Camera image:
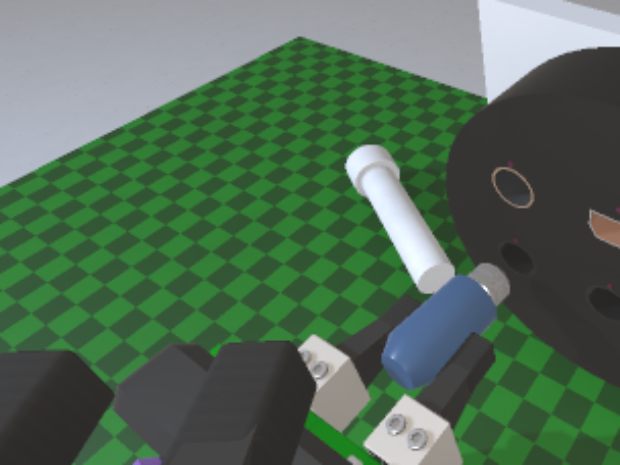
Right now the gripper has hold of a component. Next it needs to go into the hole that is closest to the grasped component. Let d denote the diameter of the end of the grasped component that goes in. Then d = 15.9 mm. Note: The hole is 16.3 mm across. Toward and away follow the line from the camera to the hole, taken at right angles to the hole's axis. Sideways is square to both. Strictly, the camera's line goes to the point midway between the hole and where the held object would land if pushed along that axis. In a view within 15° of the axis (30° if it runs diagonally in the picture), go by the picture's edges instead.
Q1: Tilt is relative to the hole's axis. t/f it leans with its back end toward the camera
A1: true
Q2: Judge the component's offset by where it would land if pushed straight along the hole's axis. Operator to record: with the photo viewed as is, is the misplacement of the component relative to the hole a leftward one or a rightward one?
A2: Leftward
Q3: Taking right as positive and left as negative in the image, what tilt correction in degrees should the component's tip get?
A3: -4°
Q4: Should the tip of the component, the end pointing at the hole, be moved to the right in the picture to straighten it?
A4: No
